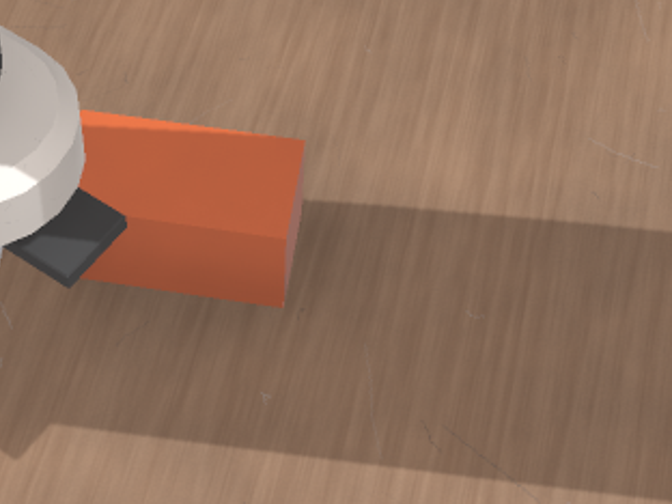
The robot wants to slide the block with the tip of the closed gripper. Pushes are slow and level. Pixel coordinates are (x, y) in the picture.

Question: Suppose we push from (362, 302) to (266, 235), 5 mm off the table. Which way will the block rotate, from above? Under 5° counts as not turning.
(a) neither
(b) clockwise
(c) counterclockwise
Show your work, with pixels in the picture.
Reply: In the picture, it goes mostly left.
The center of mass is at (182, 209). Projected to the push's height, it's at (183, 235).
The push's line passes above the center of mass.
Pushing left, above the center of mass, turns it counterclockwise.
Answer: c
